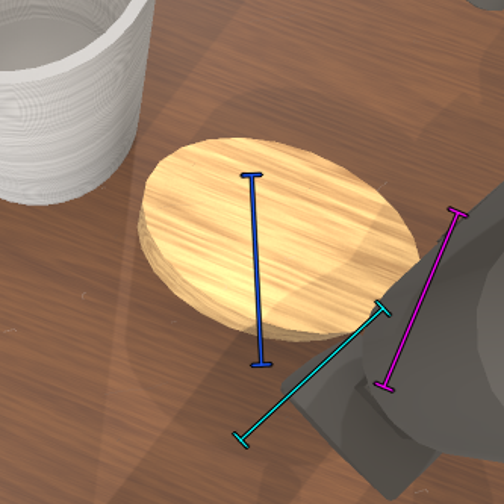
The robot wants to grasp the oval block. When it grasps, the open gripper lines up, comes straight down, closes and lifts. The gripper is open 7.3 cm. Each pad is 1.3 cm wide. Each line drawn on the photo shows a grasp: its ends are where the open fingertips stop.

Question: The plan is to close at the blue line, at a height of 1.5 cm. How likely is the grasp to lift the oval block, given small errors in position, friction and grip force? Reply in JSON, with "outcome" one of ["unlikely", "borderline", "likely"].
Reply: {"outcome": "unlikely"}
